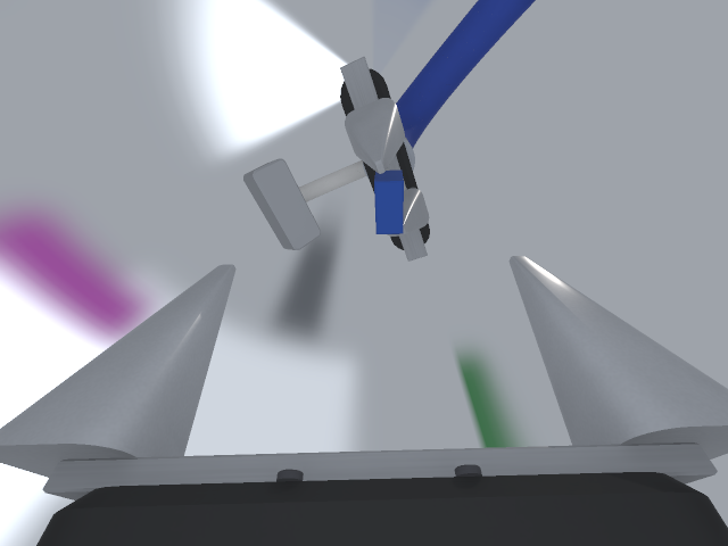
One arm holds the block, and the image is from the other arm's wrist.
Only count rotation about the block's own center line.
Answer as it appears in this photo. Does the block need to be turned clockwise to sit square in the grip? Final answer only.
No

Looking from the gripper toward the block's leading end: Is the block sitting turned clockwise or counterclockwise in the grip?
Counterclockwise

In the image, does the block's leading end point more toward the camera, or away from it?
Toward

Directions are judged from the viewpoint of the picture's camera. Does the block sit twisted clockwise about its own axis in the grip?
Yes

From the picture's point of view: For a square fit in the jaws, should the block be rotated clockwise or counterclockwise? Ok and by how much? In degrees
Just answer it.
Counterclockwise, 18 degrees
